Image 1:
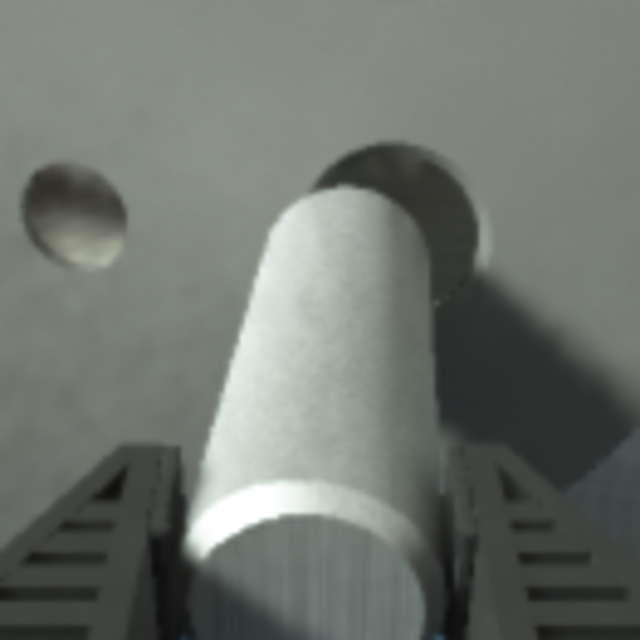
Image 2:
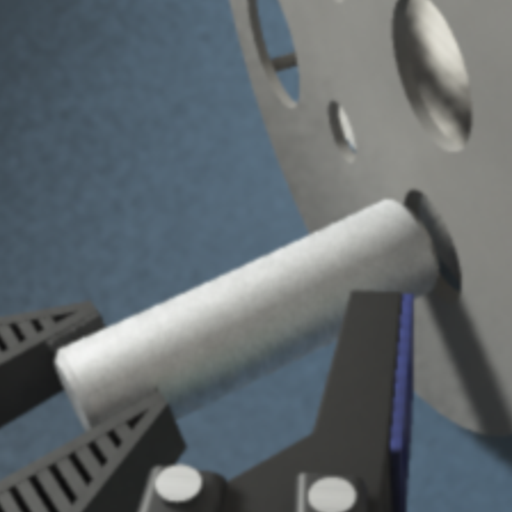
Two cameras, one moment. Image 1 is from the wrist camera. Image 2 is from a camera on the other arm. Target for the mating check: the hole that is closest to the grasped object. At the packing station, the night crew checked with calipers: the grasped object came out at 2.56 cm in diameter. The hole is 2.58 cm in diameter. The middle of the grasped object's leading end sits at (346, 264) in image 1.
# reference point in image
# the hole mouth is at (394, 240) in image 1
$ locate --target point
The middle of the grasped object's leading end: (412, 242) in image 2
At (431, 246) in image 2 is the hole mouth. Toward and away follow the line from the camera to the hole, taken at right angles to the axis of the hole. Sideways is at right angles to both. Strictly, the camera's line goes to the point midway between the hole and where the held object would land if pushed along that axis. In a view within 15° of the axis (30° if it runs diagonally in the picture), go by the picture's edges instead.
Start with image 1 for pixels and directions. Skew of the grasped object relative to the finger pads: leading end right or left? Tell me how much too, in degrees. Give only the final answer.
4 deg right
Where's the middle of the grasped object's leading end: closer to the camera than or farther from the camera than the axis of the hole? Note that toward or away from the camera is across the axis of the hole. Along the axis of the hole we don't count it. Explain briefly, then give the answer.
Image 1: leading end at (346, 264), hole at (394, 240)
Image 2: leading end at (412, 242), hole at (431, 246)
Let g be the gap along the axis, d the offset away from image 1's camera, and s the offset to the right in image 1
s ≈ -5.1 mm
In image 1 it looks 6.3 mm out along the axis: 0.34 g + 0.94 d + 0.04 s = 6.3
In image 2 it looks 4.1 mm out along the axis: 0.94 g + 0.32 d - 0.12 s = 4.1
Solving: g = 1.5 mm, d = 6.4 mm
Final answer: farther
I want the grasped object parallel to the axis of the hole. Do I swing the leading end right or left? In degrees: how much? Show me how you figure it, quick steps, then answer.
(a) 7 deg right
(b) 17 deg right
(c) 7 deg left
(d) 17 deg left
Leading end at (346, 264)
50 mm back along its center line: (330, 406)
If it were straight, that would be at (277, 402)
The difference has a component of 49.7 px right
At about 8.25 px/mm, that's 49.7 / 8.25 = 6.0 mm
Its rear end leans asin(6.0 / 50) = 7° that way, so its leading end points left
Final answer: a
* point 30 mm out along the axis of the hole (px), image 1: (363, 311)
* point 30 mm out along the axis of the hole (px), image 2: (319, 289)
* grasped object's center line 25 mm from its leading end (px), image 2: (328, 285)
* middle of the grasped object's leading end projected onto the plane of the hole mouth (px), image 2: (418, 240)
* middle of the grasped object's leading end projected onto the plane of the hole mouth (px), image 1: (348, 261)
